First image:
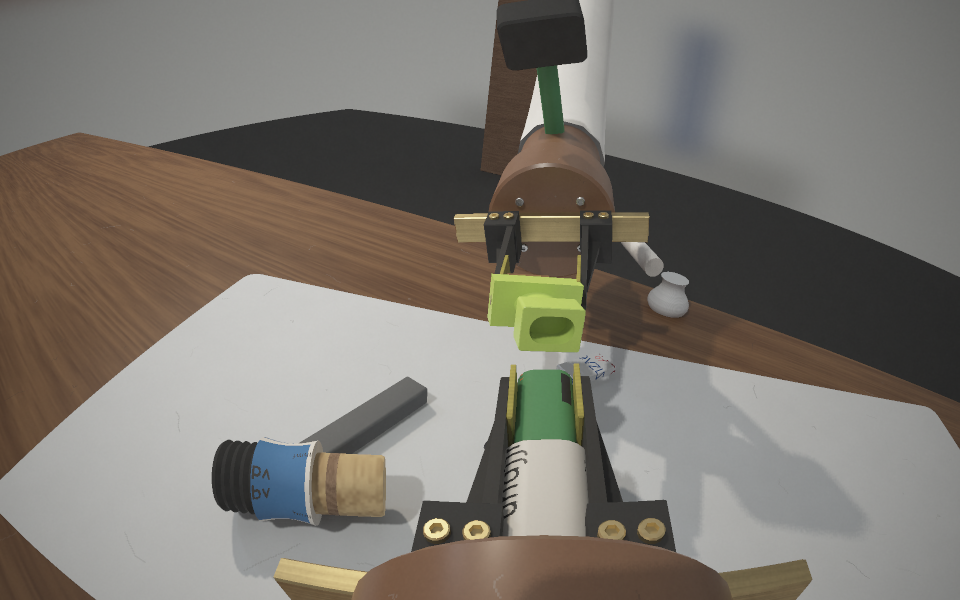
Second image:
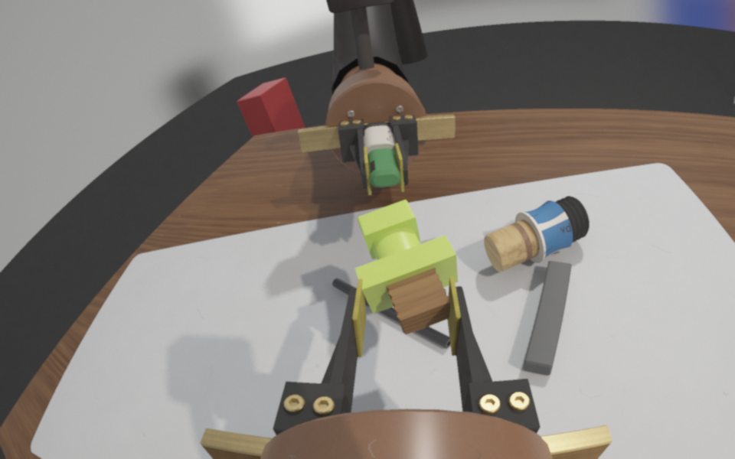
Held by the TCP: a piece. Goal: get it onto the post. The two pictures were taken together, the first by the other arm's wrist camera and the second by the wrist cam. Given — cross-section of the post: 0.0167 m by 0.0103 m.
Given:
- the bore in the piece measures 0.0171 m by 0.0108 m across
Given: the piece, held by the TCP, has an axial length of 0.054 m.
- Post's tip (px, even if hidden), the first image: (545, 378)
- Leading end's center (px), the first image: (552, 330)
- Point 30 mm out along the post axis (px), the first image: (544, 325)
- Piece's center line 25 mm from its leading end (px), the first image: (538, 308)
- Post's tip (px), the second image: (385, 180)
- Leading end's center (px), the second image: (385, 220)
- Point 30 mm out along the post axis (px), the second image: (390, 210)
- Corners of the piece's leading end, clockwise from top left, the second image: (356, 217), (406, 198), (412, 224), (365, 241)
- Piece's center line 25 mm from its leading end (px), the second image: (402, 261)
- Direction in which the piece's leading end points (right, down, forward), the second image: [-0.26, -0.69, 0.67]
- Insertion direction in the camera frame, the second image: [-0.04, -0.58, 0.81]
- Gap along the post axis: 32.3 mm
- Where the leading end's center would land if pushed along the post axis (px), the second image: (380, 186)
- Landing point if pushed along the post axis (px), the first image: (554, 387)
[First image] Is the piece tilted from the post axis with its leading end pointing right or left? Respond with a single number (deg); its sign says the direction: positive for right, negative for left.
12
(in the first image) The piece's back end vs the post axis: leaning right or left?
Left
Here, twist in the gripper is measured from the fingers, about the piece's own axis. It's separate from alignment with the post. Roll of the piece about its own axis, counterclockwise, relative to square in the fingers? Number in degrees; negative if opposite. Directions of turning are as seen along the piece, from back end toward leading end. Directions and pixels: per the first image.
8
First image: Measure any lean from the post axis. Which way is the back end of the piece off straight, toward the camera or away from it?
Away from the camera, by 11°.
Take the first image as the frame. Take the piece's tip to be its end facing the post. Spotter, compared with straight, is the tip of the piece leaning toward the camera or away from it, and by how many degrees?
Toward the camera, 11°
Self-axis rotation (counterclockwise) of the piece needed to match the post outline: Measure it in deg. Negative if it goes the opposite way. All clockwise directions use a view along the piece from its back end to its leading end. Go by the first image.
-10
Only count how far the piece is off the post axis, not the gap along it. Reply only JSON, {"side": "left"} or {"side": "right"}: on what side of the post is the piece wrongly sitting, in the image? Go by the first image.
{"side": "right"}
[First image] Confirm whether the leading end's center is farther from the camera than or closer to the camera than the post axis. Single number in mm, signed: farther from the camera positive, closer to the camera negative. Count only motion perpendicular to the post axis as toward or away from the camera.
3.9
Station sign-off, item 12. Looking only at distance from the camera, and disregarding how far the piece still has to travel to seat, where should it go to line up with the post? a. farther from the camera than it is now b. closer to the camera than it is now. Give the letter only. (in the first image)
b
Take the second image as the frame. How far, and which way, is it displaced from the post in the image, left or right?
3.0 mm left
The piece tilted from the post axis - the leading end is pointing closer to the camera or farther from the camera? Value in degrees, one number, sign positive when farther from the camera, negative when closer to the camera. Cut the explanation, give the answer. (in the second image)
-12
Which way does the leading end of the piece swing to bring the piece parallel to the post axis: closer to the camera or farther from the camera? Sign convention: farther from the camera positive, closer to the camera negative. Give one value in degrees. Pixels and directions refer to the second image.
12
